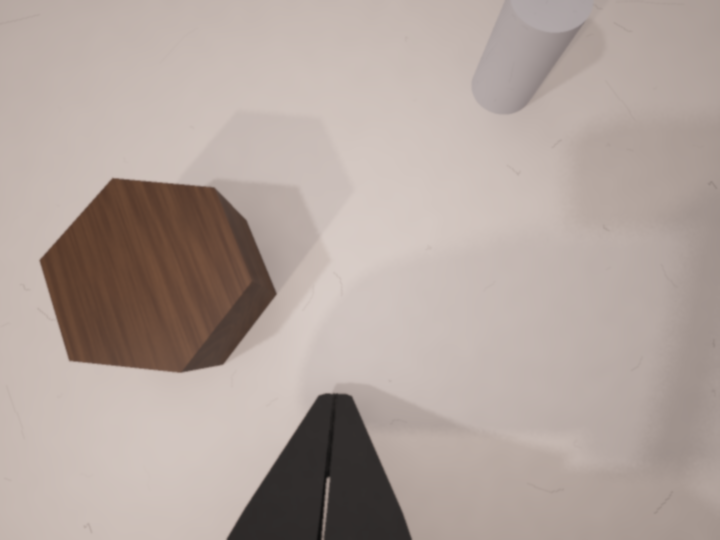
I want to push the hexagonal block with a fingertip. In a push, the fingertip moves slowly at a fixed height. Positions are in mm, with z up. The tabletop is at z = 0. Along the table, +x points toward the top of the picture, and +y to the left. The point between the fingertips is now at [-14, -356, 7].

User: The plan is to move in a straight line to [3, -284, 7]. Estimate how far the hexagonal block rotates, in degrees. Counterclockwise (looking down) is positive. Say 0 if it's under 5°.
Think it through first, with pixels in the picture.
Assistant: The push goes from [335, 396] to [147, 349].
In the picture, it goes mostly left.
The center of mass is at [172, 279]. Projected to the push's height, it's at [186, 283].
The push's line passes below the center of mass.
Pushing left, below the center of mass, turns it clockwise.
Answer: -30
